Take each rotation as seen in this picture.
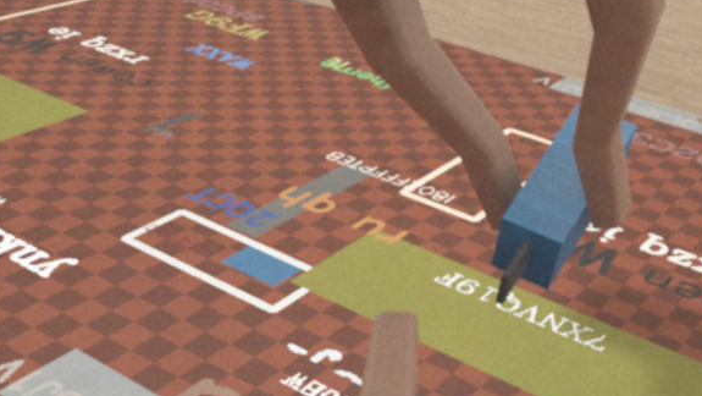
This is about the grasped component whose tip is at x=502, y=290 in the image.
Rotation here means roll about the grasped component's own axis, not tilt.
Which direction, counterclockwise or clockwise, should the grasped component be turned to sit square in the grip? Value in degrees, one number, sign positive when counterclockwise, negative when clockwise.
28
